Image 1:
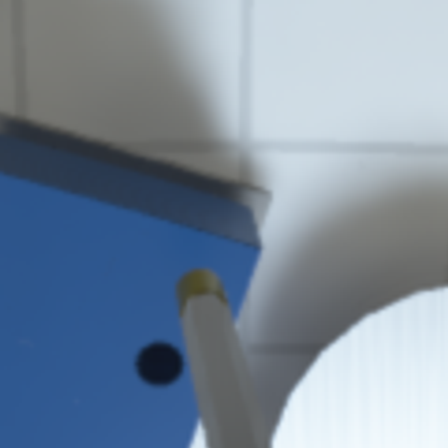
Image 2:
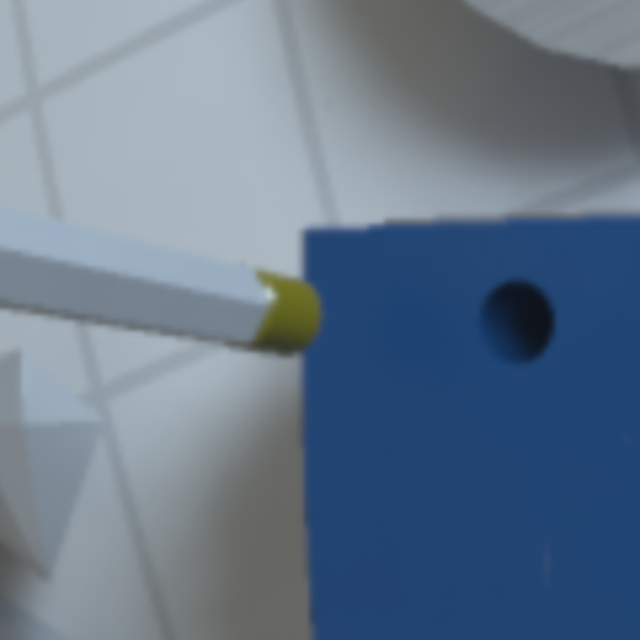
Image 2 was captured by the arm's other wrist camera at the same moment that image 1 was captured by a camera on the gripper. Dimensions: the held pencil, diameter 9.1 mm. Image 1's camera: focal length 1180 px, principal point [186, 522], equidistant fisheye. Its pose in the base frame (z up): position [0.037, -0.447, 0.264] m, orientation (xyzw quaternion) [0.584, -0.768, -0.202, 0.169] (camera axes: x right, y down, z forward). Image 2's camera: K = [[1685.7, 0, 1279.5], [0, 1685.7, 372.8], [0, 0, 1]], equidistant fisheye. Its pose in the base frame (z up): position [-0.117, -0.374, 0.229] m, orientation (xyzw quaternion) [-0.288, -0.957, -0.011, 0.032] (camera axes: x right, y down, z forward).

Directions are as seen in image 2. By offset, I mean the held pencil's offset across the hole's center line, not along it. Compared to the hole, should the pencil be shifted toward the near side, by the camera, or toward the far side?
Toward the near side, 23 mm.

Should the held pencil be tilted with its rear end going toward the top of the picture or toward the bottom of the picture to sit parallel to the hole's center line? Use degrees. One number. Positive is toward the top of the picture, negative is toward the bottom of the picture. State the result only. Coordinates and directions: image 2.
-4

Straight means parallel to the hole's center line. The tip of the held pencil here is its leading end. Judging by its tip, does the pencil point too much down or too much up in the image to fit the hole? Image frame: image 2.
down

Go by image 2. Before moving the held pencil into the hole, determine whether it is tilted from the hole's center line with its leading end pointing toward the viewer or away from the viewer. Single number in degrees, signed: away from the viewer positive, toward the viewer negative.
0
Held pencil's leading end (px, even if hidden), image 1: [198, 289]
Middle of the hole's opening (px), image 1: [159, 364]
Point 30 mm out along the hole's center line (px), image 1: [159, 427]
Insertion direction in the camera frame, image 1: [-0.02, -0.51, 0.86]
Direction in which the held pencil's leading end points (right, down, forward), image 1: [-0.08, -0.53, 0.84]
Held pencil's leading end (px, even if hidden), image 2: [292, 317]
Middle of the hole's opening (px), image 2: [516, 322]
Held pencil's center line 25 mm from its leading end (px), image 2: [179, 295]
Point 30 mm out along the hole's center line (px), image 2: [410, 314]
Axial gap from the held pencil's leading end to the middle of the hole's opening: 15 mm
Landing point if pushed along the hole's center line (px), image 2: [349, 321]
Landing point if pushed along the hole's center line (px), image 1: [196, 264]
